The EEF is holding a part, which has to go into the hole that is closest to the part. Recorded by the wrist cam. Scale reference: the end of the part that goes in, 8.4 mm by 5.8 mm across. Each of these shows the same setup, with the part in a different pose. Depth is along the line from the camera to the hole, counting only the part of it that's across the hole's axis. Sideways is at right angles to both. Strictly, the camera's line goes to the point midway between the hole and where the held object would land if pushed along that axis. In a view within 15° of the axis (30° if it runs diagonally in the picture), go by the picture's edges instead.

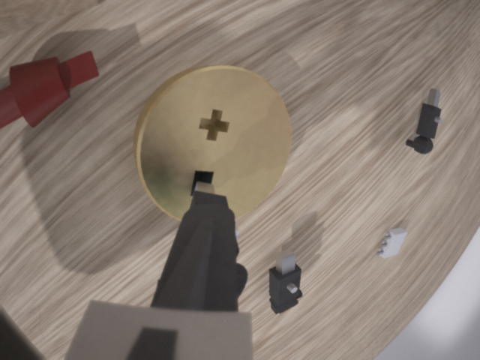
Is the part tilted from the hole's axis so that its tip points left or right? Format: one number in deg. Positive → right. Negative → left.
18
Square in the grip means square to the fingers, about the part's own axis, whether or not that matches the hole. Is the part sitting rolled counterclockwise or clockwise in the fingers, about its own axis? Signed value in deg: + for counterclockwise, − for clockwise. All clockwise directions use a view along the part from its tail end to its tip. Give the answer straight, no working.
-18

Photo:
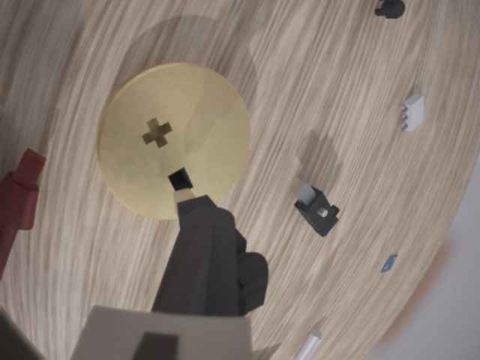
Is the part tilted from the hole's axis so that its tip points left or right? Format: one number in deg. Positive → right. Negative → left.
0
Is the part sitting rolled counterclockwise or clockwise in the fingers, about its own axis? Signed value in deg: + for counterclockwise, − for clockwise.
0
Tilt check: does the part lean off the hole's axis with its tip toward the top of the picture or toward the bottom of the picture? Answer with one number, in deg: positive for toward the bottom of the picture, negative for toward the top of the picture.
-6

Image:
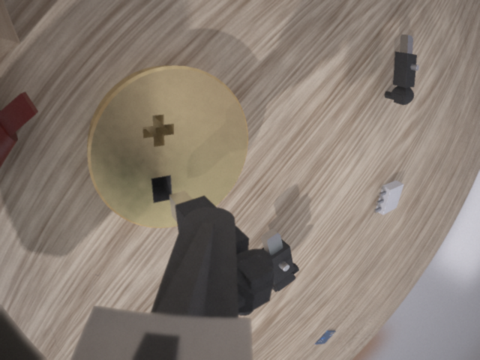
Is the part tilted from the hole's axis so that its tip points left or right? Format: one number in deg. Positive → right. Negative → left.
-3
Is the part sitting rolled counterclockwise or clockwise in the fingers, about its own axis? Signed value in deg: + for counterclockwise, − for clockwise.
0
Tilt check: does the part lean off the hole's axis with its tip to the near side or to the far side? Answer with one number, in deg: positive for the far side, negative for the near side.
-5

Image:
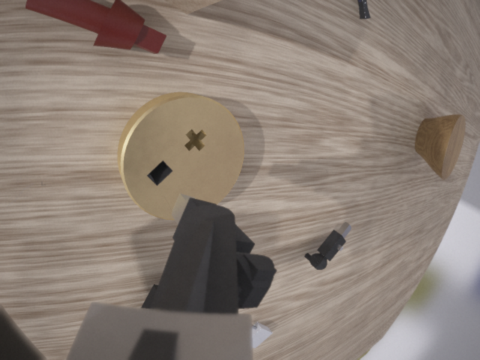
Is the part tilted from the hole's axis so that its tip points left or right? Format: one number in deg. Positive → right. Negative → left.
0
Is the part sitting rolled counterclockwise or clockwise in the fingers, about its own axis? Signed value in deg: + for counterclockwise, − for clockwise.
-30
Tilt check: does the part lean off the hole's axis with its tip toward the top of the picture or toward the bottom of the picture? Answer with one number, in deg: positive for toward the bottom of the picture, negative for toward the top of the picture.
0

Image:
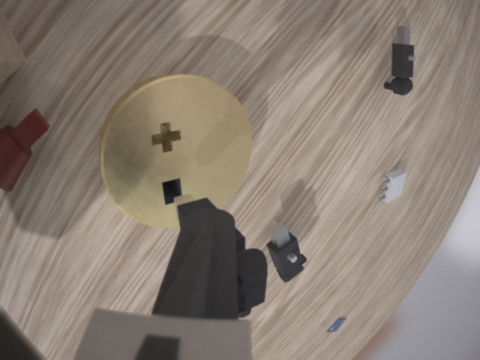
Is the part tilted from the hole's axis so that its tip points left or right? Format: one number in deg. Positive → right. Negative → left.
0
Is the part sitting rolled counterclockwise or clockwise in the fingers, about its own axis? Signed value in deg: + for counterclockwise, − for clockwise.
0
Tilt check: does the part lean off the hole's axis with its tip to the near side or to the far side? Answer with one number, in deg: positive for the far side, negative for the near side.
0

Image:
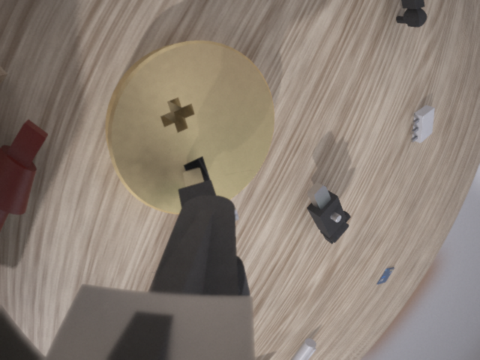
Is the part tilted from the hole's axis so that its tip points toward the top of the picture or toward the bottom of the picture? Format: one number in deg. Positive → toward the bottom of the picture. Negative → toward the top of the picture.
-19
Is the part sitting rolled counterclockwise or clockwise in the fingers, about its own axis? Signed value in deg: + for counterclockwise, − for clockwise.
11
